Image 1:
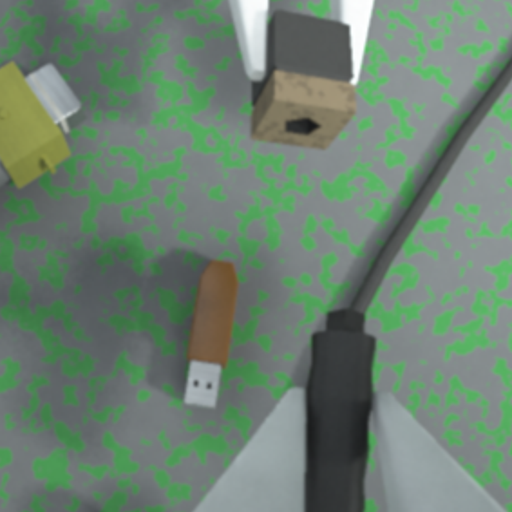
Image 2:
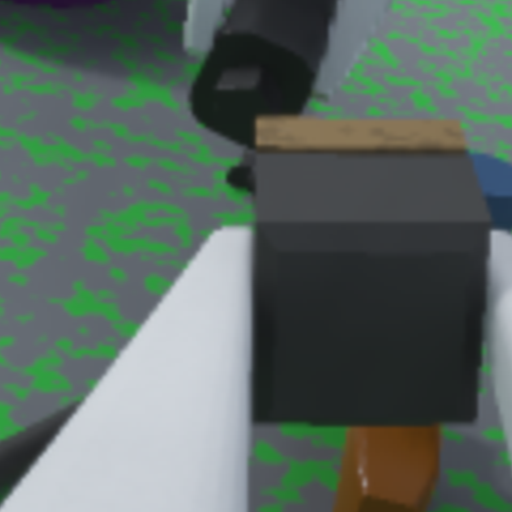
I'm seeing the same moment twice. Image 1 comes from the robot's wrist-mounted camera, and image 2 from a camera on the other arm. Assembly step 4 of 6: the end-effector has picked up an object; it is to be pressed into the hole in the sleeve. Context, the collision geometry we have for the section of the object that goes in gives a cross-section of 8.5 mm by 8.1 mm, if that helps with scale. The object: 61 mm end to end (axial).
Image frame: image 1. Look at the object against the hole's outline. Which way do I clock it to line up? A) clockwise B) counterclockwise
A
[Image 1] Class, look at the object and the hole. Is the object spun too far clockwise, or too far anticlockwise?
anticlockwise
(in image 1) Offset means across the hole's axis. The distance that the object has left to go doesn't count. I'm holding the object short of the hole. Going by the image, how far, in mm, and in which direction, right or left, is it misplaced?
8.8 mm, right
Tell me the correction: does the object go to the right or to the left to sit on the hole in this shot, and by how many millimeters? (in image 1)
To the left, 8.8 millimeters
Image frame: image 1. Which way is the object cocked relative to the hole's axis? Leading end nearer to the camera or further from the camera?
further
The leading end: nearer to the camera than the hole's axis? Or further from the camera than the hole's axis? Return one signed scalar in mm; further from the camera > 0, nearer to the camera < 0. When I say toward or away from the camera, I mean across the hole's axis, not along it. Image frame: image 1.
9.4
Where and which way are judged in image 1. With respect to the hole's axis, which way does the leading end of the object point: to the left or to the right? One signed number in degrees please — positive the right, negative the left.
6.2
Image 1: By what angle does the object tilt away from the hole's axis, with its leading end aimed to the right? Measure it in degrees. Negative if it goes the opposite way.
6.2
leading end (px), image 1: (346, 314)
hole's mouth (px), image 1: (301, 126)
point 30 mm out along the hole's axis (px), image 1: (304, 248)
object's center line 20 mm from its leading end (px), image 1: (339, 400)
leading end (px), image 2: (241, 113)
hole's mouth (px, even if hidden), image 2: (354, 211)
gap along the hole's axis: 43.0 mm
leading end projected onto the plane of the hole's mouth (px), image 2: (234, 259)
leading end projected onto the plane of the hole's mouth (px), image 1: (339, 143)
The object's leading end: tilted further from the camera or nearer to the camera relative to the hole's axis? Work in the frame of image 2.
further
